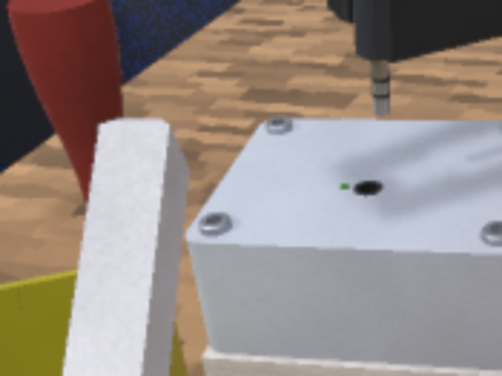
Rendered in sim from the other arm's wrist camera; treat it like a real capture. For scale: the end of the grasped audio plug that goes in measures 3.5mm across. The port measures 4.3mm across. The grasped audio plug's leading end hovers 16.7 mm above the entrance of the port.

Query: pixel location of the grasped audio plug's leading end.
(381, 113)
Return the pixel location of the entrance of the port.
(368, 188)
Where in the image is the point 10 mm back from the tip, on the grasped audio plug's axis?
(380, 68)
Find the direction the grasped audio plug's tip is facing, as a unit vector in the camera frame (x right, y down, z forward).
[0.03, 0.83, 0.56]
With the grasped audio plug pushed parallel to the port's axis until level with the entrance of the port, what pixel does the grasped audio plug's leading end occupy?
(388, 187)
